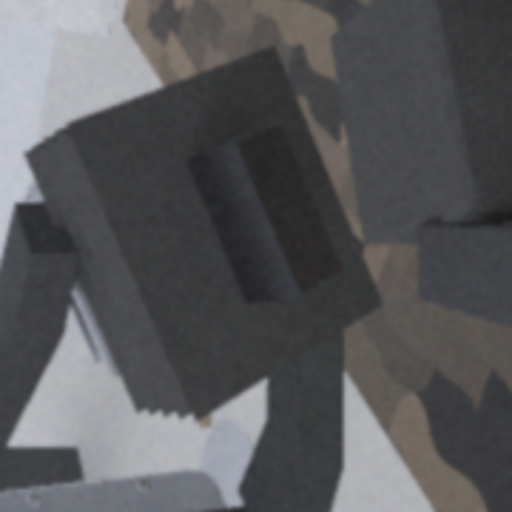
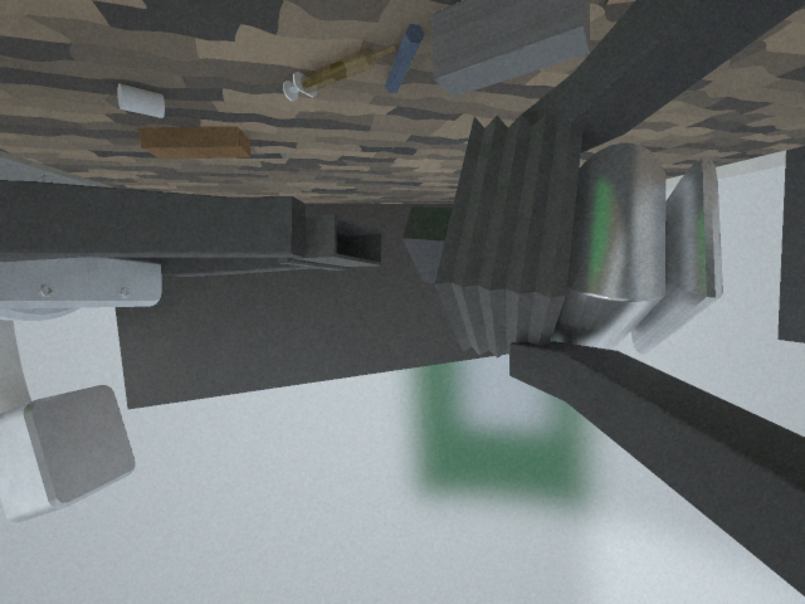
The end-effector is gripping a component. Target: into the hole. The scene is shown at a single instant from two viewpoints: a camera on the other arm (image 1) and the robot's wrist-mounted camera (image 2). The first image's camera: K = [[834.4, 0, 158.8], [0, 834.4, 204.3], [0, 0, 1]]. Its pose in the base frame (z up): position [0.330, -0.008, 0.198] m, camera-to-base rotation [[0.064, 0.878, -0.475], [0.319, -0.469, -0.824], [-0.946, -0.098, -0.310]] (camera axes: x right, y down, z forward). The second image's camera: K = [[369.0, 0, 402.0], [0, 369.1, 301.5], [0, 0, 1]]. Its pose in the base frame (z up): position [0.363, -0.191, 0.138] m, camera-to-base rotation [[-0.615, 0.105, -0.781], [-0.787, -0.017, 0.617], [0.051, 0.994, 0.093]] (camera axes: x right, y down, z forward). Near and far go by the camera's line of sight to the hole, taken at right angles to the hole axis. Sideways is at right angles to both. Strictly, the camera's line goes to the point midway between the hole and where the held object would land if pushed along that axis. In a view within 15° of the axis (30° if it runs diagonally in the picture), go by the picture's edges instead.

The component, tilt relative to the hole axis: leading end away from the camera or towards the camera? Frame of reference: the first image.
away
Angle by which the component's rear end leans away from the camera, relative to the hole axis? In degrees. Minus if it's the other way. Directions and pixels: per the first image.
-3
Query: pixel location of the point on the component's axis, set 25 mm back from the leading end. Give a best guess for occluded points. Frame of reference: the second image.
(494,254)
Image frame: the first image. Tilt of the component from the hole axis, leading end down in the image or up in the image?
down
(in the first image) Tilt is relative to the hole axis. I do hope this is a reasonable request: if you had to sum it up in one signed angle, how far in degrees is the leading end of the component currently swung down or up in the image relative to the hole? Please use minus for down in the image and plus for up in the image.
-9°
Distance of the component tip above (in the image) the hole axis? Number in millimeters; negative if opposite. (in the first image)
-1.9
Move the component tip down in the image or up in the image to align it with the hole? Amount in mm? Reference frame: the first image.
up, 1.9 mm
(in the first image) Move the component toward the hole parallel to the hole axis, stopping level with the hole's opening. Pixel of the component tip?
(370,162)
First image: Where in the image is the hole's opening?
(385,139)
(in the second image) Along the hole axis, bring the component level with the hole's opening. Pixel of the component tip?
(355,250)
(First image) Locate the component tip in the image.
(290,207)
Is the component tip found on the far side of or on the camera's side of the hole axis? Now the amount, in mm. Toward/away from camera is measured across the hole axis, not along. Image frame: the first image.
camera's side, 4.7 mm
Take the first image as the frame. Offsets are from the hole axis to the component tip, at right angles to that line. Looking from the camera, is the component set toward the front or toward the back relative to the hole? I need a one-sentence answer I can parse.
It is set toward the front.
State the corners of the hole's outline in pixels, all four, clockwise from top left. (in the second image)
(336,218), (381,233), (380,262), (336,253)
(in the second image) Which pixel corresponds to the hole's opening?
(361,242)
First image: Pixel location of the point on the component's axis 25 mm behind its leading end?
(215,226)
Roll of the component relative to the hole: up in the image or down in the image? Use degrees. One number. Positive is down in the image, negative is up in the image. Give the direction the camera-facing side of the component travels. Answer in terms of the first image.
23
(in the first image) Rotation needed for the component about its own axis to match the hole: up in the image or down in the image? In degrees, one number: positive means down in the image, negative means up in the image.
-23
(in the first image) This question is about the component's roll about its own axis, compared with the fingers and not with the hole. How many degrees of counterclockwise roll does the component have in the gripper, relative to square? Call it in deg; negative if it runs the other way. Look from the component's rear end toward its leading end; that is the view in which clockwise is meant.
-23
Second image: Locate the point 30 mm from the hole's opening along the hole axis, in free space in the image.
(437,237)
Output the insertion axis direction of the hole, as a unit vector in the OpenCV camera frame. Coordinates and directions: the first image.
[0.35, -0.28, -0.90]
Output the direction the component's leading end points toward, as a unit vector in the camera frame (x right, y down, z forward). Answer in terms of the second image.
[-0.94, -0.13, 0.33]
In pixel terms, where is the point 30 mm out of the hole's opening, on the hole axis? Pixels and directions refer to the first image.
(288,196)
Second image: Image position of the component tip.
(417,247)
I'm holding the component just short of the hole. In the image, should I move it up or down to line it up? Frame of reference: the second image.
up
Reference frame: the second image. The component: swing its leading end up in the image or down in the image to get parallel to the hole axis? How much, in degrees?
down, 7°
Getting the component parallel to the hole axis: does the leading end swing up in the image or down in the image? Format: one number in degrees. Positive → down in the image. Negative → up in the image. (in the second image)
7
